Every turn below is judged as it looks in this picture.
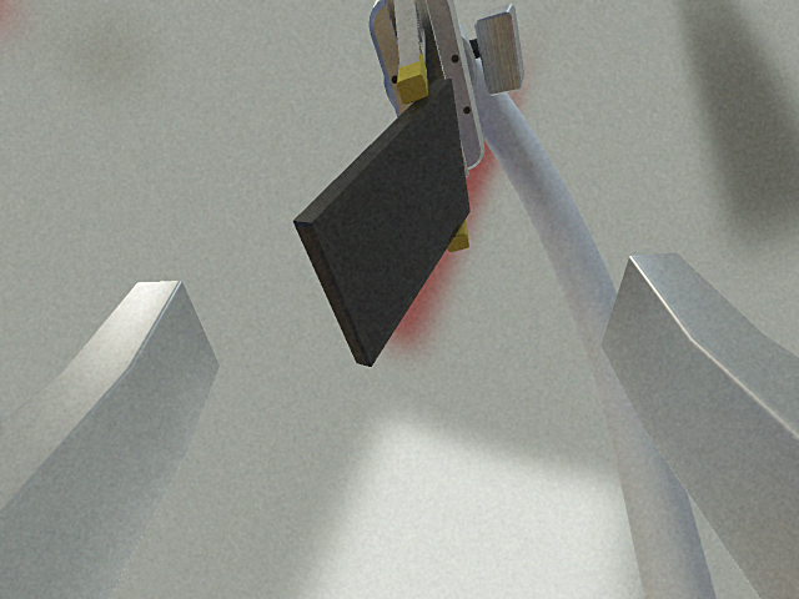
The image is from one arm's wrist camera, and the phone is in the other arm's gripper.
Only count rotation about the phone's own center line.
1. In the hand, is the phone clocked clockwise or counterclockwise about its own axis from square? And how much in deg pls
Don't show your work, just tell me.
Clockwise, 6 degrees
